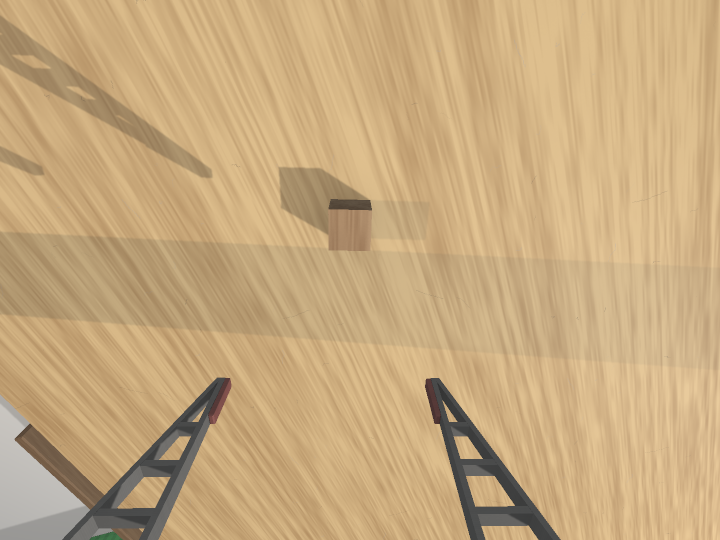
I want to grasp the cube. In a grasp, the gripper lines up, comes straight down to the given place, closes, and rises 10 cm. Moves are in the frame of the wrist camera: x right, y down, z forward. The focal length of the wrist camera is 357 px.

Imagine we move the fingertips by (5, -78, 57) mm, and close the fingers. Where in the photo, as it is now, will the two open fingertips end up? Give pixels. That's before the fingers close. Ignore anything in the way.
(273, 224) and (416, 226)

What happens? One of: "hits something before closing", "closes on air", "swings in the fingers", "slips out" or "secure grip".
secure grip

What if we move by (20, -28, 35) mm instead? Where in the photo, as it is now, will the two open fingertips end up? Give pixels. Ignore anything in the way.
(291, 309) and (450, 310)

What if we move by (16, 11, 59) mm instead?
(292, 369) and (433, 370)

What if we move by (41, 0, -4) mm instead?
(322, 384) and (520, 385)

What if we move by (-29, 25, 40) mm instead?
(204, 404) and (360, 404)

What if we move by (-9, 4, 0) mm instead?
(210, 390) and (404, 390)

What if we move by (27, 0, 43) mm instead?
(306, 358) and (458, 359)

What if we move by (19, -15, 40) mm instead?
(290, 332) and (445, 332)

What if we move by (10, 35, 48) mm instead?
(279, 416) and (428, 416)
